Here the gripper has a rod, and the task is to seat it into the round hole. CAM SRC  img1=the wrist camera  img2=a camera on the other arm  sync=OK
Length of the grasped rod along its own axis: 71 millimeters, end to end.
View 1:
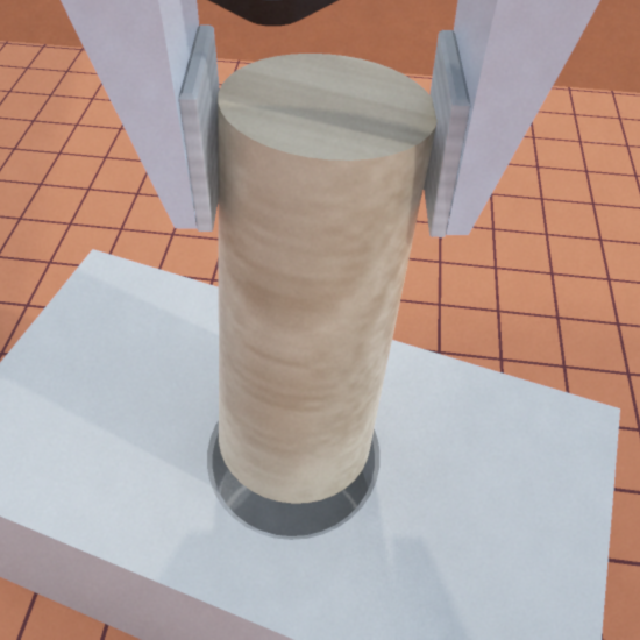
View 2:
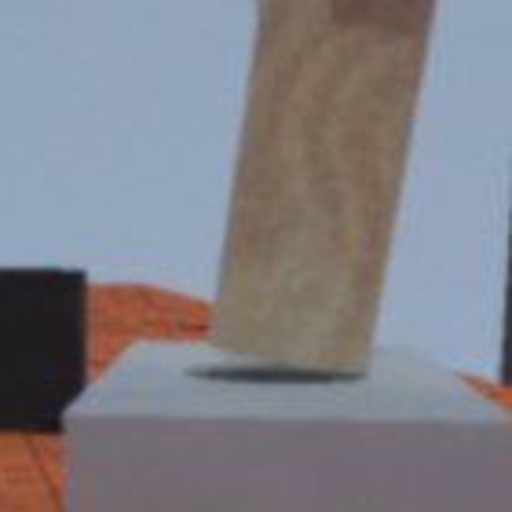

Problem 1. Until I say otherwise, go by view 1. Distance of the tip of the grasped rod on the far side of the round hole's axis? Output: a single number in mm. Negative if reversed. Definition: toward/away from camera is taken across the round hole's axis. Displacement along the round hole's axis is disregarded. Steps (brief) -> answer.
View 1: bottom at (294, 433), round hole at (293, 452)
View 2: bottom at (287, 356), round hole at (275, 373)
Let g be the gap along the axis, d the offset away from view 1's camera, and s the offset to the right in view 1
s ≈ 0.3 mm
In view 1 it looks 3.3 mm out along the axis: 0.47 g + 0.88 d = 3.3
In view 2 it looks 3.0 mm out along the axis: 0.99 g + 0.04 d - 0.09 s = 3.0
Solving: g = 3.0 mm, d = 2.2 mm
Answer: +2.2
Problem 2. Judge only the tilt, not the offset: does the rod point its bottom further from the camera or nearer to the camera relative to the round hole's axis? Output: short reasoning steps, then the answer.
If it were straight, the rod would be seen about 29° from end-on
It's seen about 36° from end-on
Its upper end leans 36 - 29 = 7° further from the camera, so its bottom points nearer to the camera
Answer: nearer
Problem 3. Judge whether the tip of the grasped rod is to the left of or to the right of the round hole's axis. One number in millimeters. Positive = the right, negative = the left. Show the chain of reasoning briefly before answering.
Bottom at (294, 433), round hole at (293, 452)
Gap along the axis ≈ 3.0 mm
Pushed straight in, it lands at (295, 441)
Its miss has a component of 1.5 px to the right
Scale that way ≈ 5.22 px/mm
Offset = 1.5 / 5.22 = 0.3 mm
Answer: +0.3
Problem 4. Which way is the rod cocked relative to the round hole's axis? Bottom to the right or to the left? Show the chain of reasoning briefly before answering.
Bottom at (294, 433)
50 mm back along its center line: (315, 226)
If it were straight, that would be at (291, 254)
The difference has a component of 25.1 px to the right
At about 6.9 px/mm, that's 25.1 / 6.9 = 3.6 mm
Its upper end leans asin(3.6 / 50) = 4° that way, so its bottom points to the left
Answer: left
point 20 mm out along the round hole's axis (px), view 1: (292, 394)
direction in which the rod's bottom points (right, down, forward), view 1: [-0.08, 0.79, 0.61]
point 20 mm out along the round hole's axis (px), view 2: (278, 256)
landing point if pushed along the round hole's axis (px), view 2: (287, 373)
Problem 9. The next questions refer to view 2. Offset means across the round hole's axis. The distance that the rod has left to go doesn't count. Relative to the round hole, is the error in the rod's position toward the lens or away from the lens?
Away from the lens
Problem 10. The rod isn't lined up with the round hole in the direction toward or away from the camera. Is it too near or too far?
Too far
